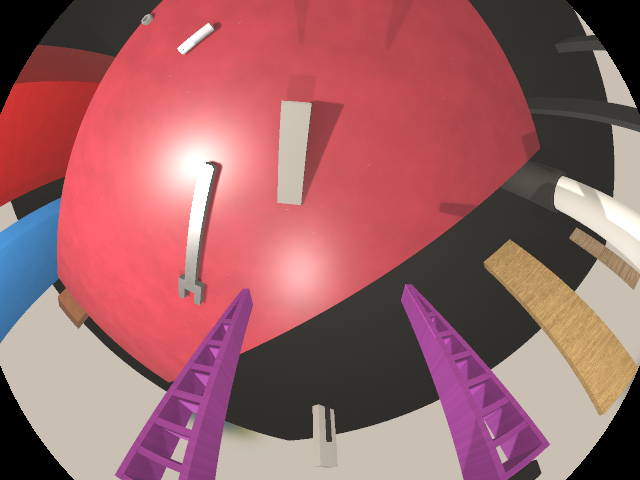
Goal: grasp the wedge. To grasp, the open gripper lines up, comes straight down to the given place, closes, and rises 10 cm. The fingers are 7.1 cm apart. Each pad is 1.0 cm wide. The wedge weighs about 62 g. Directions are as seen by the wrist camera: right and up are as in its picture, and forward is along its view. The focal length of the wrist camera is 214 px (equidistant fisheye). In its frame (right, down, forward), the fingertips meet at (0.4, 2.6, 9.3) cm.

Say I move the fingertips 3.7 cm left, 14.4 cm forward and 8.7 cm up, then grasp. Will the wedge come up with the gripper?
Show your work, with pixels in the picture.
Open fingertips: (260, 187) and (322, 185)
Their height above the table: 0.8 cm
Way in: clear.
The fingers overlap it by 0.4 cm from their tips.
Width at the pads: 2.9 cm
Once gripped, the pads press on it about 5° from head-on.
Weight: about 62 g
Center of mass: (294, 142), 5.1 cm horizontally from the middle of where it's gripped
The pads can hold that.
Answer: Yes
